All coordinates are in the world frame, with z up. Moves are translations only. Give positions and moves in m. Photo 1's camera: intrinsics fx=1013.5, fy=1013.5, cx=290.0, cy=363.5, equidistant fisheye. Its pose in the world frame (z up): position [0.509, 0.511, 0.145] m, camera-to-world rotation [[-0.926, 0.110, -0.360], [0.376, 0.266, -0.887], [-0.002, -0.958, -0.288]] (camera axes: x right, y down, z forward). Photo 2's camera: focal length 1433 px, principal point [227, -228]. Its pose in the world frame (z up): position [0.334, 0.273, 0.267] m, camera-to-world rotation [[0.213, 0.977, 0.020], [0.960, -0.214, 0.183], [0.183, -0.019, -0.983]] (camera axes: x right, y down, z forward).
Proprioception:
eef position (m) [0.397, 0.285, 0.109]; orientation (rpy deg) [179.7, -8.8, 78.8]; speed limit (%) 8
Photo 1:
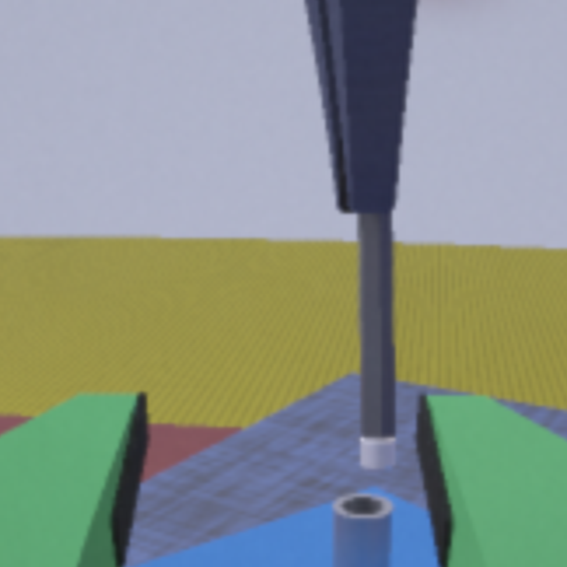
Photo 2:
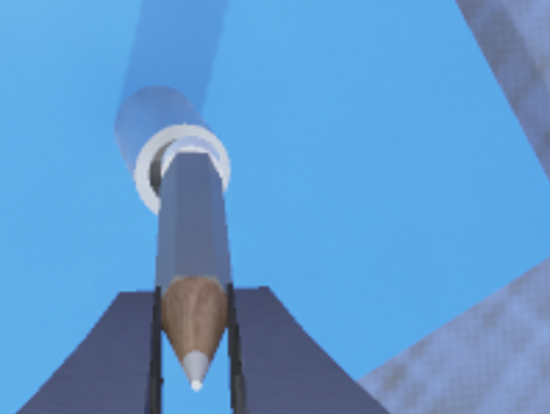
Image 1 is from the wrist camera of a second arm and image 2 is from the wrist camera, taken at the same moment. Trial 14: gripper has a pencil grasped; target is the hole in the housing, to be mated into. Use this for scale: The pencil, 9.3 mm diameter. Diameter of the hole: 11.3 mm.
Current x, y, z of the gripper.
[0.397, 0.285, 0.109]
